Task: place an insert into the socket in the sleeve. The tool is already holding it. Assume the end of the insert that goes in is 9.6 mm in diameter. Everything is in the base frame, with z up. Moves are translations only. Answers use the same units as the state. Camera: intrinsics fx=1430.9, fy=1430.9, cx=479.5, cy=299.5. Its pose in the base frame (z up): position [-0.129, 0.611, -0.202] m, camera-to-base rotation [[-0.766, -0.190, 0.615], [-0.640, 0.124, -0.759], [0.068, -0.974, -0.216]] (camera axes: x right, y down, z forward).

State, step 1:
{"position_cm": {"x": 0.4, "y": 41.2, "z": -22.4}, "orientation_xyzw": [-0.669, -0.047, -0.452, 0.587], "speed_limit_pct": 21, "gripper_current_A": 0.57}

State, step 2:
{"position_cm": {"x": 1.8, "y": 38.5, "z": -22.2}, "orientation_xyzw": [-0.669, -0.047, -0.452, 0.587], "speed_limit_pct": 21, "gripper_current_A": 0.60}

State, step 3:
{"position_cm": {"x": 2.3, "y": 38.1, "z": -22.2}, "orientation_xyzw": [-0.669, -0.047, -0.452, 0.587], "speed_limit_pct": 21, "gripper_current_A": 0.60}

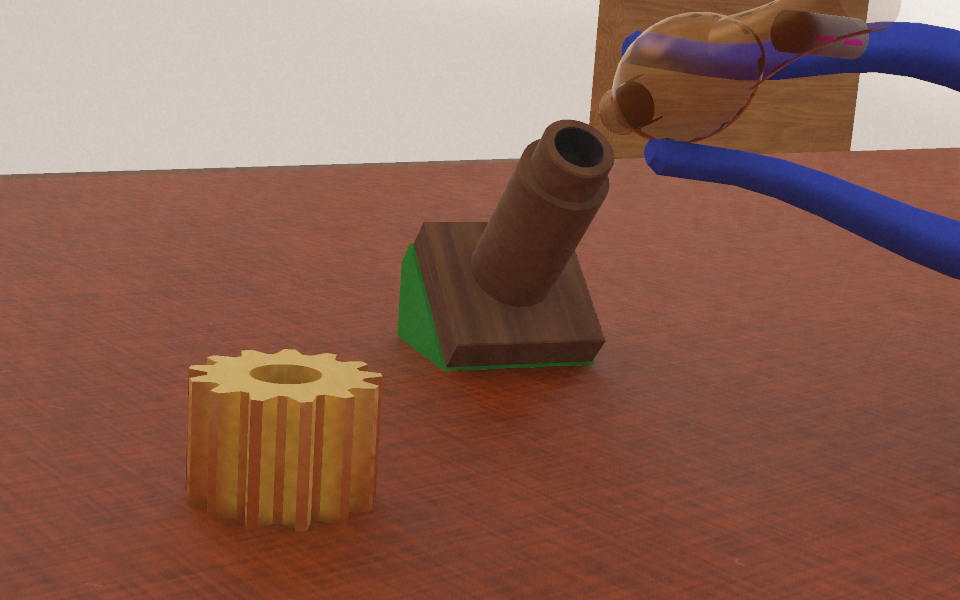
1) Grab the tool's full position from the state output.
{"x": 2.3, "y": 38.1, "z": -22.2}
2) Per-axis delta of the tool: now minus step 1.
{"x": 1.9, "y": -3.1, "z": 0.2}
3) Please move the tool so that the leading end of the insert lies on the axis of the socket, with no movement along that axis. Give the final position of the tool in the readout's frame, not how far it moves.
{"x": 2.5, "y": 38.4, "z": -22.1}
